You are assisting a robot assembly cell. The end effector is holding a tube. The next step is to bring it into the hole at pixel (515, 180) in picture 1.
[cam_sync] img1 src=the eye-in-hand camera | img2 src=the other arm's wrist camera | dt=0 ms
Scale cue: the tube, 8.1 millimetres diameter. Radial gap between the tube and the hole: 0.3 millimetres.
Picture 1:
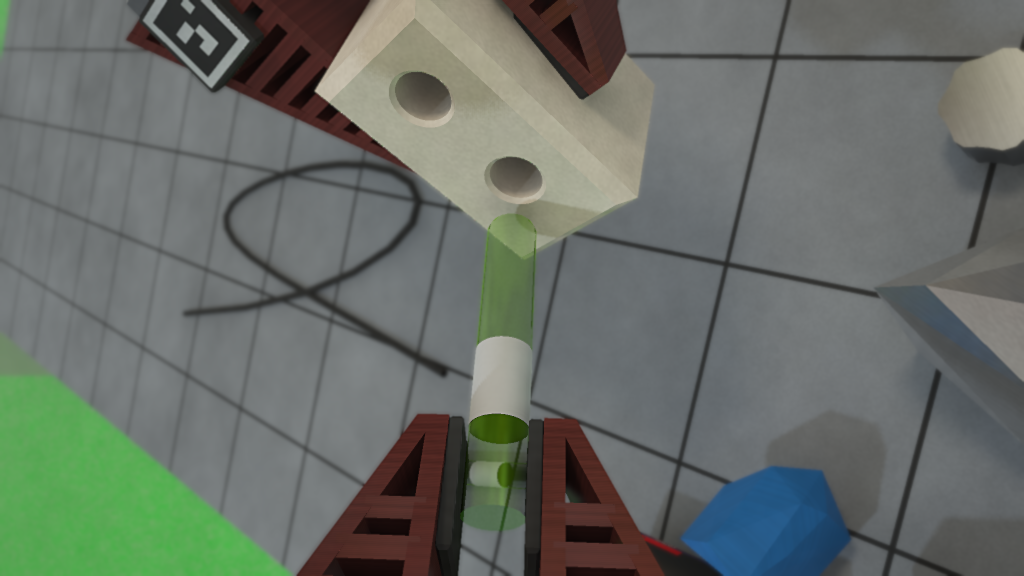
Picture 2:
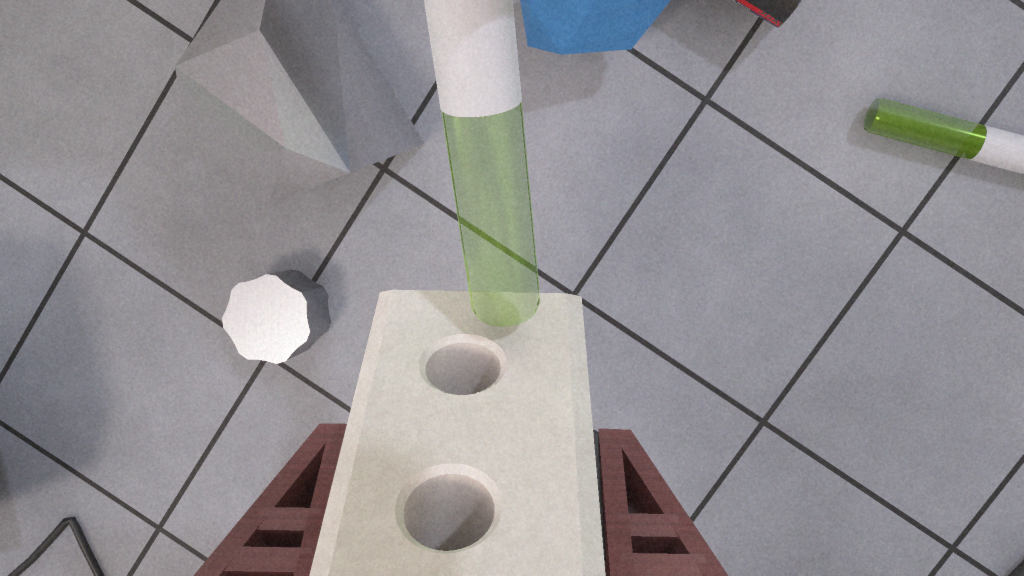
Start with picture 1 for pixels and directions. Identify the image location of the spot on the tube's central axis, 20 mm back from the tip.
x=505, y=326
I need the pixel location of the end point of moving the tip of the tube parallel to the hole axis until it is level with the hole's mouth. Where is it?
x=517, y=212
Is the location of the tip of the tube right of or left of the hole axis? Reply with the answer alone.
Right
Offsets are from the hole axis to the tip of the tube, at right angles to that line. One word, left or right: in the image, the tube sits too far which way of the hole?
right
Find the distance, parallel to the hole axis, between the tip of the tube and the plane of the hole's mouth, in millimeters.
4.0 mm
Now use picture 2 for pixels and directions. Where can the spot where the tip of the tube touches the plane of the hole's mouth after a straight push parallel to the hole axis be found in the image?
x=506, y=334
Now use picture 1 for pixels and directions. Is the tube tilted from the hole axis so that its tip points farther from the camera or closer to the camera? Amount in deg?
2° farther
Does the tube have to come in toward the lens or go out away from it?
in
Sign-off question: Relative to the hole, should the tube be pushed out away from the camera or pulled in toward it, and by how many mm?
In toward the camera, 6.8 mm
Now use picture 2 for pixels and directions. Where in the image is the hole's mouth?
x=463, y=363
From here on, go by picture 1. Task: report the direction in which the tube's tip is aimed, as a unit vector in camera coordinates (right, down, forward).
[0.04, -0.77, 0.63]
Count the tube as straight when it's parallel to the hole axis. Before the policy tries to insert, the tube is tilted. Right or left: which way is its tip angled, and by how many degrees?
Left, 9 degrees
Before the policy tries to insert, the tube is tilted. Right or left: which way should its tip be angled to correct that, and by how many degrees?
Right, 9 degrees
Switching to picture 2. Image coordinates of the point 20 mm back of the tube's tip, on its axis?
x=486, y=148
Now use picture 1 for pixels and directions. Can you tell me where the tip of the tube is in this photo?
x=512, y=229
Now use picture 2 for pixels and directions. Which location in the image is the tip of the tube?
x=506, y=309
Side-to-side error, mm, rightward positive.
5.1 mm
